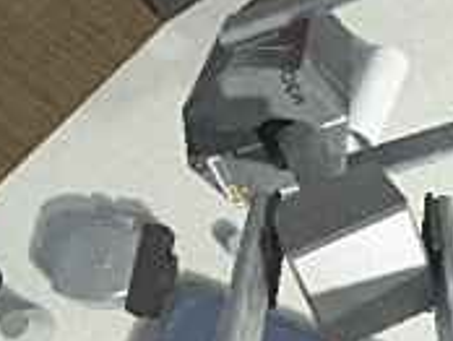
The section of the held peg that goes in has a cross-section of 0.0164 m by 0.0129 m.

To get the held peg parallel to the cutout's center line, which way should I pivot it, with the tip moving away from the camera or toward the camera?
Toward
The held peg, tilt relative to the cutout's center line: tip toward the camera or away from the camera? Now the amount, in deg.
Away, 16.5°
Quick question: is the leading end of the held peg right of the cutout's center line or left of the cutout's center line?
Right
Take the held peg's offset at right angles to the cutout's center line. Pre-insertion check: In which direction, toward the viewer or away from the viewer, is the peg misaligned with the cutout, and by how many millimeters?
Toward the viewer, 1.6 mm
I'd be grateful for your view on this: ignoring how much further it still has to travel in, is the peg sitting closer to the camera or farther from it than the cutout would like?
closer
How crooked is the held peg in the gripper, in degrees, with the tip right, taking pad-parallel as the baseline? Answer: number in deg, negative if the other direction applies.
-14.4
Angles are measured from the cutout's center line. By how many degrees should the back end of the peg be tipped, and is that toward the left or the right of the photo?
11.6°, toward the left.
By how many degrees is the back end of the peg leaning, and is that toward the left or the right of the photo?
11.6°, toward the right.
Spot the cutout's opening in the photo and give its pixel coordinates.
[281, 144]
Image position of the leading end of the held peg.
[299, 150]
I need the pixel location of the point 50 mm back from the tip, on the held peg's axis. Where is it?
[337, 222]
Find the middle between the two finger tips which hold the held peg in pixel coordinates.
[351, 223]
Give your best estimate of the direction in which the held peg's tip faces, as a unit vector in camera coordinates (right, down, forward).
[-0.22, -0.36, 0.91]
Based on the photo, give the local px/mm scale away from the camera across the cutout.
2.9
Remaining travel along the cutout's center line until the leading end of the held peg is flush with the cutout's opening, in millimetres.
3.6 mm
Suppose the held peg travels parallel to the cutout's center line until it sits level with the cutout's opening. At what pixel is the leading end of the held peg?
[300, 143]
